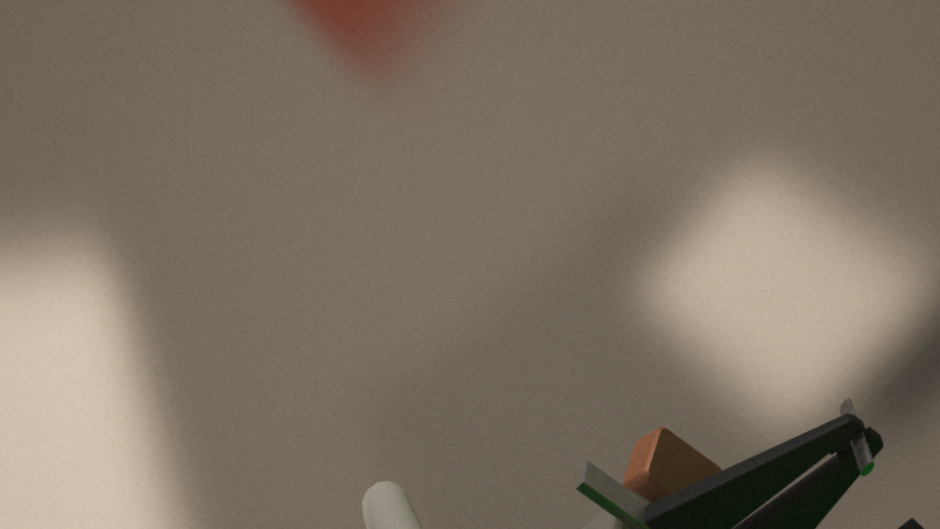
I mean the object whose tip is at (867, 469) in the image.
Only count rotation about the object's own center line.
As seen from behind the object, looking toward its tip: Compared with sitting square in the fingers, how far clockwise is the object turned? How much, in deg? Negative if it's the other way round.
+15
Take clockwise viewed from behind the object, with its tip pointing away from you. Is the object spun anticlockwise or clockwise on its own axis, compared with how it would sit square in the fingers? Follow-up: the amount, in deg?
Clockwise, 15 degrees
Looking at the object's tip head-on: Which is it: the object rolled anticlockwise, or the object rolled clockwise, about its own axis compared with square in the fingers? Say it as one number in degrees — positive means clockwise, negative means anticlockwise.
-15
